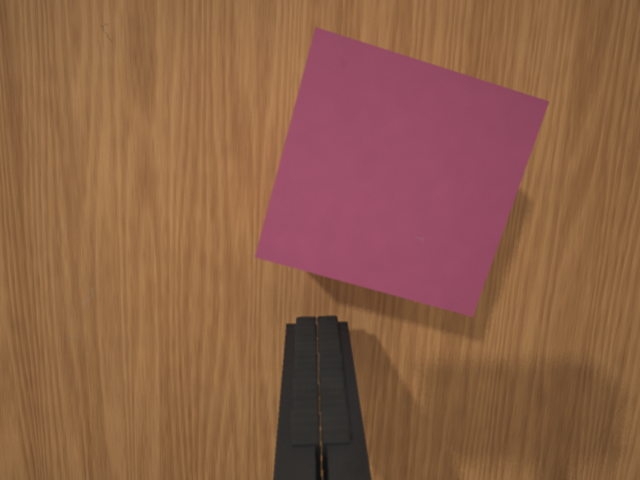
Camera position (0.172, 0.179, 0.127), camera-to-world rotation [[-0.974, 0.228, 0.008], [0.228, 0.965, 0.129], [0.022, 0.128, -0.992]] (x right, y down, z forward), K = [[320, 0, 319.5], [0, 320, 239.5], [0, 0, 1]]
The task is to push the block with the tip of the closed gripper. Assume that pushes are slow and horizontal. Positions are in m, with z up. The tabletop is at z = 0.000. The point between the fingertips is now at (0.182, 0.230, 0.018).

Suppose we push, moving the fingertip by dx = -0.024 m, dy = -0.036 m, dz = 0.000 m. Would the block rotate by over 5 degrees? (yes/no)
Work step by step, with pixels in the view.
The push goes from (317, 343) to (362, 230).
In the view, it goes mostly up.
The center of mass is at (381, 184).
The push's line passes through the center of mass.
Pushing up, through the center of mass, slides it with almost no turn.
Answer: no

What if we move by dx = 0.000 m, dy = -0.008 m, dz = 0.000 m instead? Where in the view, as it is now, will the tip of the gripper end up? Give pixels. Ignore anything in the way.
(312, 321)

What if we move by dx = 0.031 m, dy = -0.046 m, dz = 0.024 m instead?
(165, 250)

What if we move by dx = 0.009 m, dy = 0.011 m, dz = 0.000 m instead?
(301, 377)

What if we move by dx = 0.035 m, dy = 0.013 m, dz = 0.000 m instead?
(234, 398)
